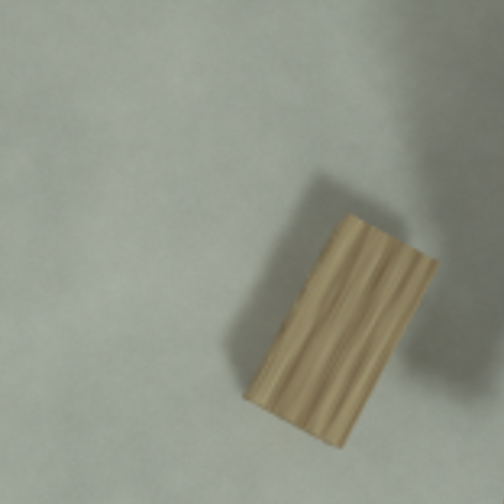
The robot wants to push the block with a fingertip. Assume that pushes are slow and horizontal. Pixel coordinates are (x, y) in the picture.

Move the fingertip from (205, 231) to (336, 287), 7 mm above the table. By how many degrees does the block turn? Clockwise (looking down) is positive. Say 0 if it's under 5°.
25
